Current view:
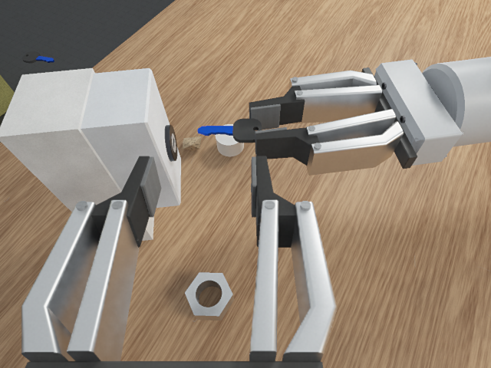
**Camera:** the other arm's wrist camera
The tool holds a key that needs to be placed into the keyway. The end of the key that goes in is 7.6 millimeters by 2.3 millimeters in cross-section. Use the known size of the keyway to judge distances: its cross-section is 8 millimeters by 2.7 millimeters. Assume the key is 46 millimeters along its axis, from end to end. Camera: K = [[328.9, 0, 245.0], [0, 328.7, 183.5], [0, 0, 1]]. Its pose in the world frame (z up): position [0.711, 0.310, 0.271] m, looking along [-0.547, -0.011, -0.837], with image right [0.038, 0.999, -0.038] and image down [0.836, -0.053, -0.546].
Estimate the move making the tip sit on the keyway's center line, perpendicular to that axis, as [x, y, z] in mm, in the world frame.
[8.0, 0.5, -1.1]
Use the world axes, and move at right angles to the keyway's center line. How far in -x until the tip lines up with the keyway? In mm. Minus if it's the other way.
-8.0
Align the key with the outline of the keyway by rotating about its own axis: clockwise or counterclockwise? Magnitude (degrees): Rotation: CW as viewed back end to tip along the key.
Hard to tell from this view: probably between 11 degrees clockwise and 33 degrees counterclockwise. I'd look again from closer, or from another side.
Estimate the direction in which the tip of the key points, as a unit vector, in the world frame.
[-0.07, -1.00, -0.01]
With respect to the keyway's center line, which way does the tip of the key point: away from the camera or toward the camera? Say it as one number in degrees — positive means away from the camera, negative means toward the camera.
5
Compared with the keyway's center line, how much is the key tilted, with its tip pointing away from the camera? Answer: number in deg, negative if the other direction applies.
5
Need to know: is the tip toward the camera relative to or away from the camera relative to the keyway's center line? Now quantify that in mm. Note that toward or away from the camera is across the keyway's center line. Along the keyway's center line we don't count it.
Can't tell exactly from this view: somewhere between 6.0 mm toward and 10.0 mm away. A closer look or another angle would help.
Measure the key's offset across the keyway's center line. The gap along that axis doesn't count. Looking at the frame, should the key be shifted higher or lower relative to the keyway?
Lower
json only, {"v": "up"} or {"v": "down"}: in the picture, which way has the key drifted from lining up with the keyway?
{"v": "up"}
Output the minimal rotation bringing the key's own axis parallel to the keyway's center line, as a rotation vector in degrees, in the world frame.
[0, 0, 7]
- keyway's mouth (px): (173, 142)
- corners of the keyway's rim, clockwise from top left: (173, 137), (174, 139), (174, 148), (173, 146)
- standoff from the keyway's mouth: 17.5 mm
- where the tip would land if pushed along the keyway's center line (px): (173, 133)
